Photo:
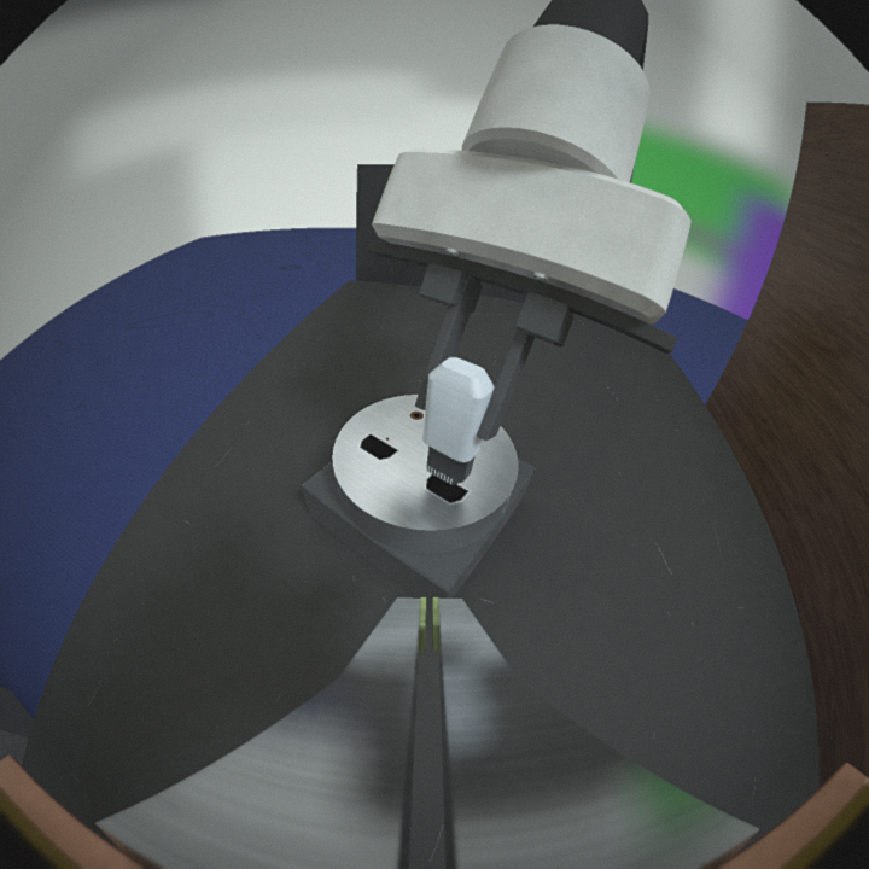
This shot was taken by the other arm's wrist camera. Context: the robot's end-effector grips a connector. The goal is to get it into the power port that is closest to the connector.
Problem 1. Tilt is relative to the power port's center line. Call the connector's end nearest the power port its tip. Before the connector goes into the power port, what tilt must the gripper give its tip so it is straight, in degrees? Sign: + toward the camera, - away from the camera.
-2°
